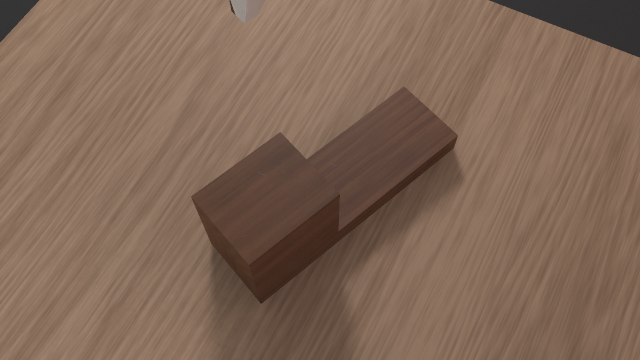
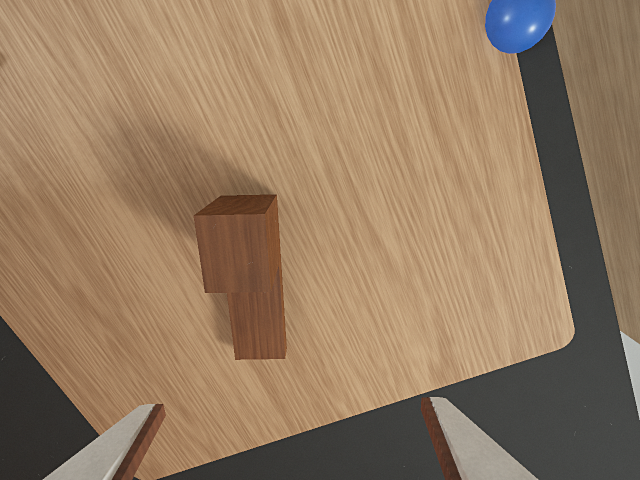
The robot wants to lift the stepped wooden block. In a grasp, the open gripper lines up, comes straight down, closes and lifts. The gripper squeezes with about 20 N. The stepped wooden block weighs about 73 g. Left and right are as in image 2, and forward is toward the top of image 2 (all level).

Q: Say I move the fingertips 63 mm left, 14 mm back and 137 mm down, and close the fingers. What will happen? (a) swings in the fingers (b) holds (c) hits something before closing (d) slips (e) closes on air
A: c

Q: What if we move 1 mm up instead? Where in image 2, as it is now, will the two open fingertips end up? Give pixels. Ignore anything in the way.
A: (163, 412) and (422, 406)

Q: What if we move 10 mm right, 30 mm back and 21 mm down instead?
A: (231, 429) and (425, 424)
